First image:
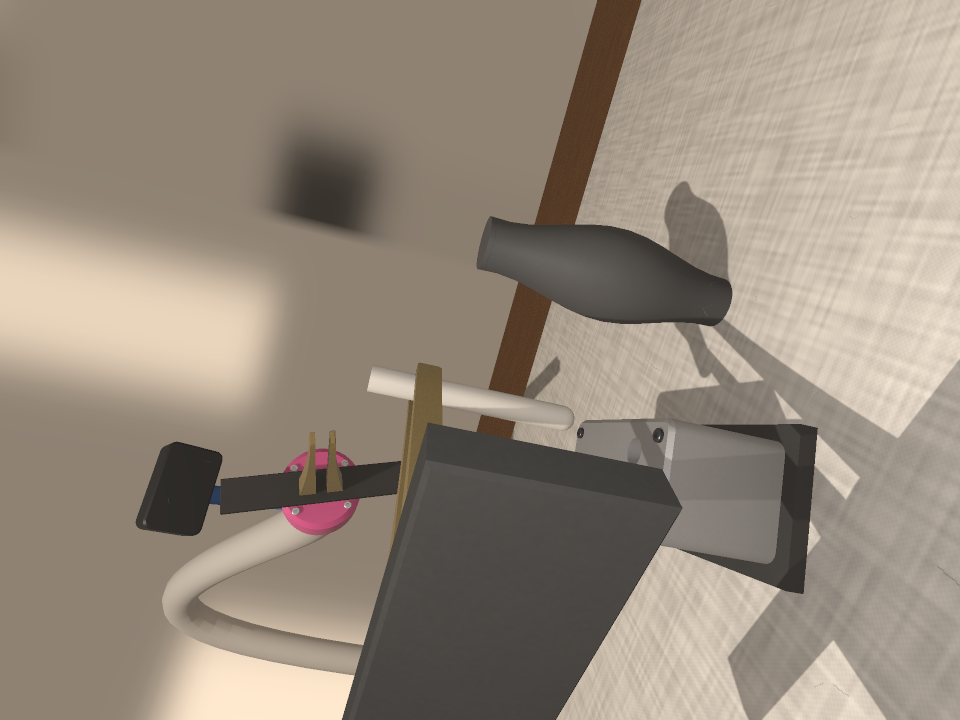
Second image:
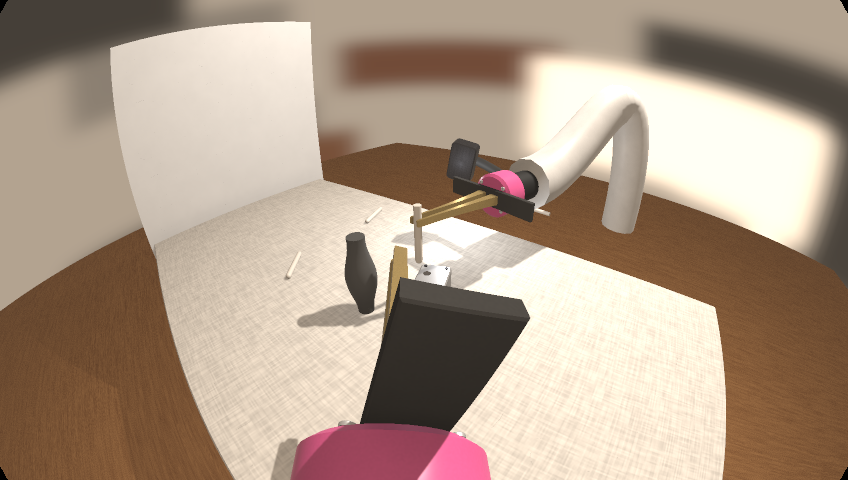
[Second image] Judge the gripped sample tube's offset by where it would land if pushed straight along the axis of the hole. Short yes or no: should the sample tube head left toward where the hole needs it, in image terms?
No
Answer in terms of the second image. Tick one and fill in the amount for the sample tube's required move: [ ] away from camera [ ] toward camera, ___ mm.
Away from camera, 6.1 mm
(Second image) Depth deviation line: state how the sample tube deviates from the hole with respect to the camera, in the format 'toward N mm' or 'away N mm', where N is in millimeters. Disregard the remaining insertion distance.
toward 6.1 mm
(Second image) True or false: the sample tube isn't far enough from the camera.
True
